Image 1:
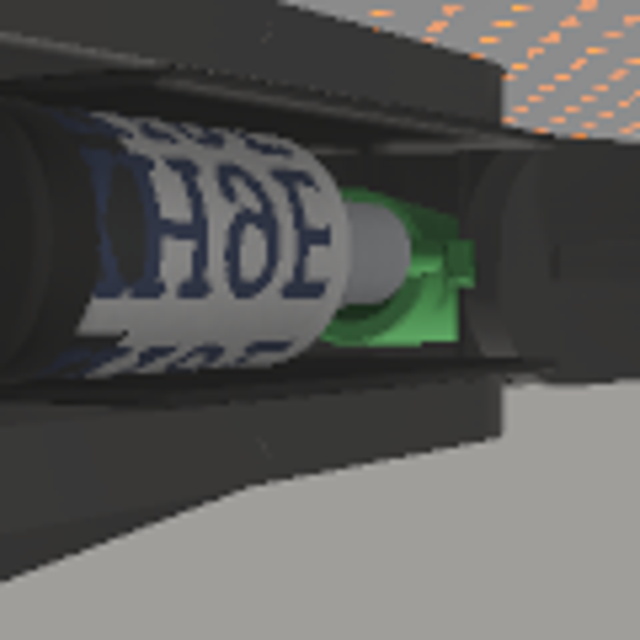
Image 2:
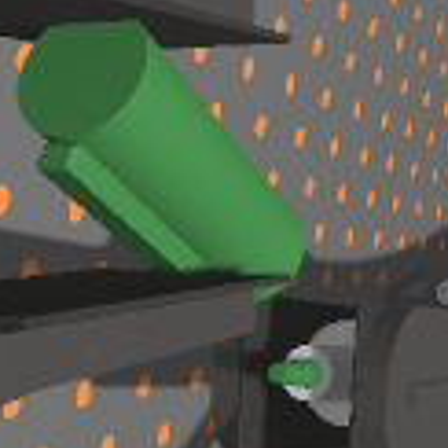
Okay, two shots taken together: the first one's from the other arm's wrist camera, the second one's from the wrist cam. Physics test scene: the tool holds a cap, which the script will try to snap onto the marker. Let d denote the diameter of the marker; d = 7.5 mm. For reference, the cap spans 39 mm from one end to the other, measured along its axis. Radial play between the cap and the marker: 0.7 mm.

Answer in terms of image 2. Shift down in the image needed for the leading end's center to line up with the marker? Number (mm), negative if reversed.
+13
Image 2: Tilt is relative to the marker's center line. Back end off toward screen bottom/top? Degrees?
Toward screen top, 17°
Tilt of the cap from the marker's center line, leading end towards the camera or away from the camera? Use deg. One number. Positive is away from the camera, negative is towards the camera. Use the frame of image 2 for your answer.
+1
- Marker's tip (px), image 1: [430, 256]
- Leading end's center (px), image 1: [350, 266]
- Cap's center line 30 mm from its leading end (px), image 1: [432, 277]
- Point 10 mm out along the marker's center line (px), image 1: [493, 258]
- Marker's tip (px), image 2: [277, 372]
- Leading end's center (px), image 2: [251, 250]
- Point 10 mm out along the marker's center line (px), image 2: [238, 372]
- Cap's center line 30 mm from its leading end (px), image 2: [127, 120]
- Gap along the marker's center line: 10 mm
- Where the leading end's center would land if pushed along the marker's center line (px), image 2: [290, 259]
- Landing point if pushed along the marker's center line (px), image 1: [280, 265]
